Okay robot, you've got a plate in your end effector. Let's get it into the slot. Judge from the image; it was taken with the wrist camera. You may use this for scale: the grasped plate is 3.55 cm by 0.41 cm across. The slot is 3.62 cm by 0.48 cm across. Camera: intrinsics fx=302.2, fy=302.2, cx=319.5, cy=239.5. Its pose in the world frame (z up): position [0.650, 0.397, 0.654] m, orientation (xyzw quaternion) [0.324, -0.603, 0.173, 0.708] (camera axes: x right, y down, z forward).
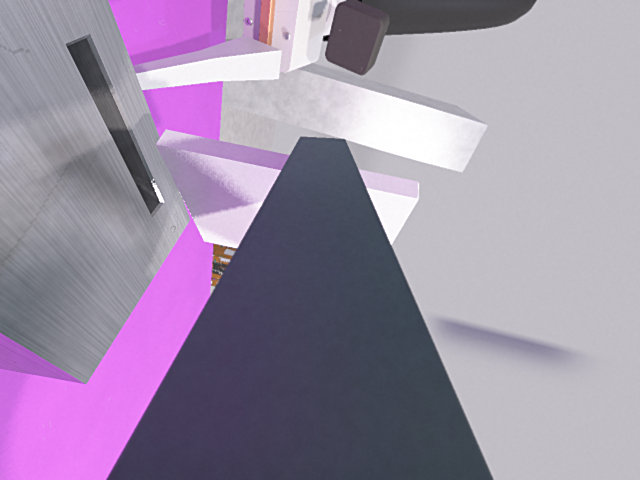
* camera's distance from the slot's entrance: 7.7 cm
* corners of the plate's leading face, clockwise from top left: (164, 129), (209, 229), (203, 241), (154, 144)
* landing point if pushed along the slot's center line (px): (148, 190)
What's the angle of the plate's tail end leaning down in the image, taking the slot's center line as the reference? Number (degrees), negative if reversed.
+4
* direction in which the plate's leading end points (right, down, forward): [-0.98, -0.21, 0.02]
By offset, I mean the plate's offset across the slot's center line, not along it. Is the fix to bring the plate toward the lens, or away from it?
Toward the lens, 7.5 mm.
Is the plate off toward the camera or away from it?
away
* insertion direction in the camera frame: [-0.99, -0.14, 0.06]
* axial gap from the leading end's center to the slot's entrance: 9.8 mm
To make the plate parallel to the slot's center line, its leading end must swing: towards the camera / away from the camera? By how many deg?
away, 2 degrees
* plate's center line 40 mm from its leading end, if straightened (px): (357, 219)
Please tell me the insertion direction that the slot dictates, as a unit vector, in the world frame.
[-0.17, 0.00, -0.99]
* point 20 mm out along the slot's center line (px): (220, 154)
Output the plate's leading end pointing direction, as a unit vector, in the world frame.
[-0.09, -0.02, -1.00]
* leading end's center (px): (188, 196)
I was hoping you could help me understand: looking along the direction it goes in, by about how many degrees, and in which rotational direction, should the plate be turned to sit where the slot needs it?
12° clockwise
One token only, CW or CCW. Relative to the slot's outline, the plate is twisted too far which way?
CCW
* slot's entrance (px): (127, 143)
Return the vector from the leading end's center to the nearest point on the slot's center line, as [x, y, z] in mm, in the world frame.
[12.1, -0.4, -2.1]
